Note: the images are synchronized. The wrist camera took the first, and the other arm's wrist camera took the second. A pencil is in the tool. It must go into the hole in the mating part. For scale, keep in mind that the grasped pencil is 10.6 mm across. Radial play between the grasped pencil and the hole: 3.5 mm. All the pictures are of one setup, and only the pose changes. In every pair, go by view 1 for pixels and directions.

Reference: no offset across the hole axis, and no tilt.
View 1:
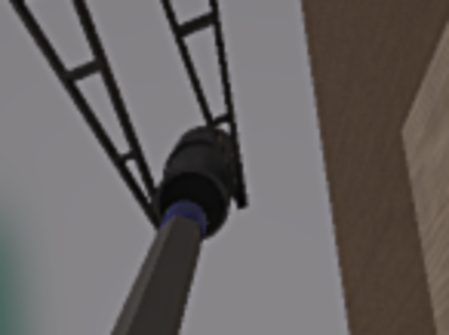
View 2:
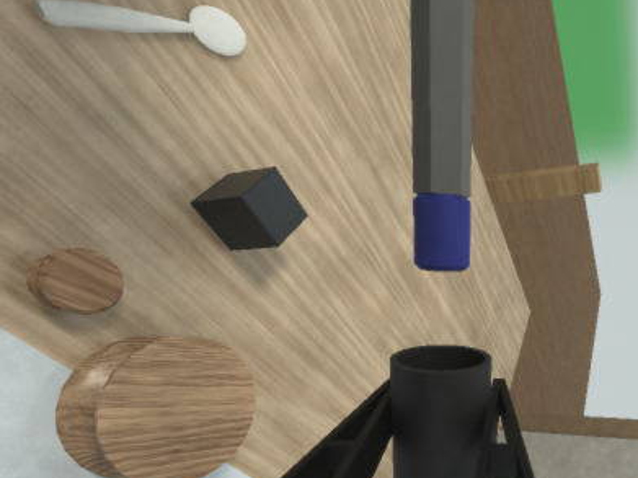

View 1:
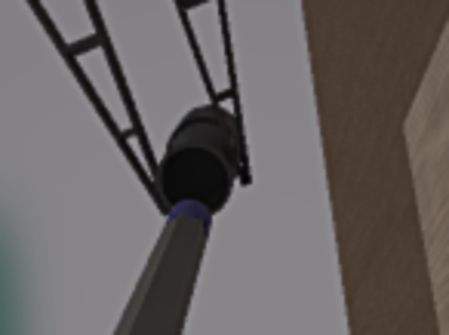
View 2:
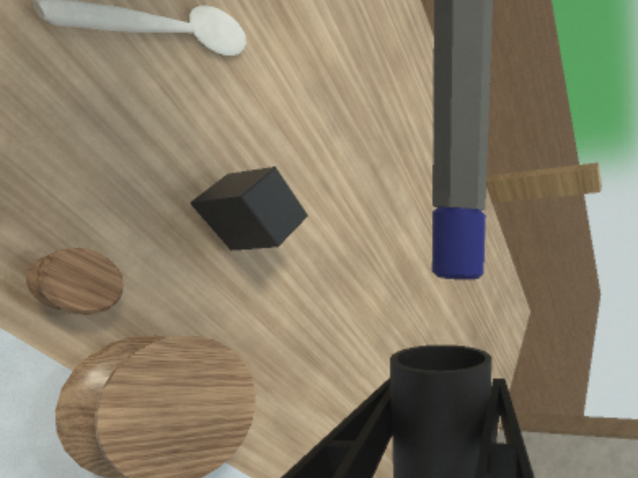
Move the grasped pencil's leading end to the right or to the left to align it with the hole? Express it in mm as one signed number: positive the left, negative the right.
0.2
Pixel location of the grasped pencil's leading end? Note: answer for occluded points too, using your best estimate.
(190, 220)
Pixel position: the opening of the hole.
(194, 181)
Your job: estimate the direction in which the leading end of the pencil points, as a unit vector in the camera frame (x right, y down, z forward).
[0.04, -0.40, 0.91]
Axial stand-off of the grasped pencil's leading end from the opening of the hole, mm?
15.7 mm

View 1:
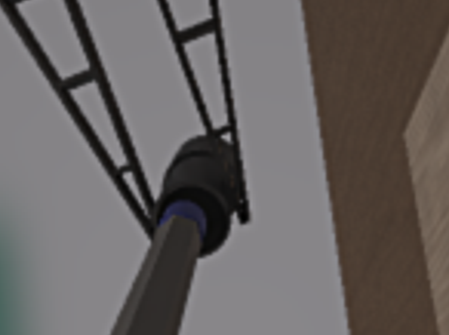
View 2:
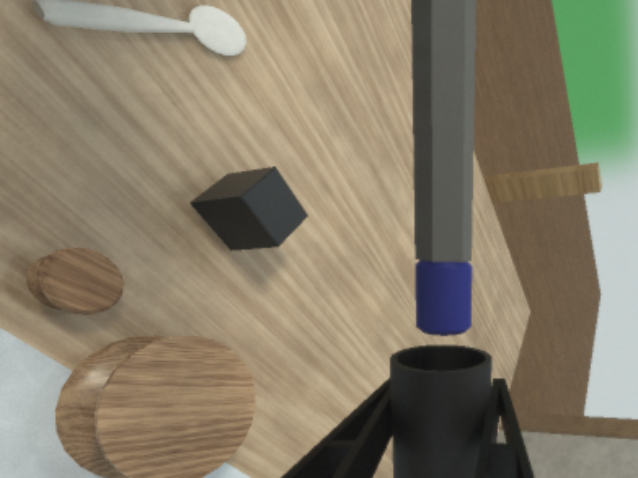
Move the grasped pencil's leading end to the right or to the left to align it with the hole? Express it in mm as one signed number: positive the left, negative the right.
-1.2
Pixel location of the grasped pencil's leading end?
(184, 221)
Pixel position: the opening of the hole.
(191, 220)
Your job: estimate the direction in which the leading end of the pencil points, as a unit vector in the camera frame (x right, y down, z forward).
[0.03, -0.40, 0.92]
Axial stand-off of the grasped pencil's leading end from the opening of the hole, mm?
6.0 mm

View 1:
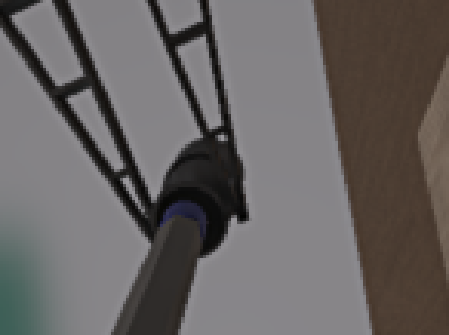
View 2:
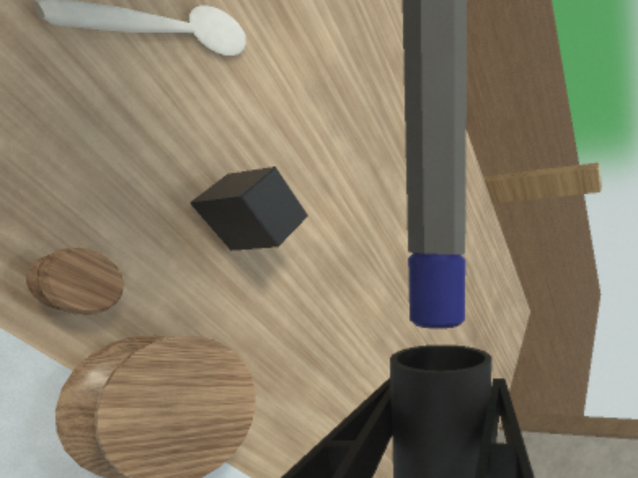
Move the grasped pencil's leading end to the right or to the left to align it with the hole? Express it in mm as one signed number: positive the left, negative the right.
-0.1
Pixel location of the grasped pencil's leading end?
(185, 221)
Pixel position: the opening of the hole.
(189, 221)
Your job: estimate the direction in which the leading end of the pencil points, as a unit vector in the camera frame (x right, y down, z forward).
[0.03, -0.40, 0.92]
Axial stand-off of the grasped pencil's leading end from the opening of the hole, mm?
7.2 mm
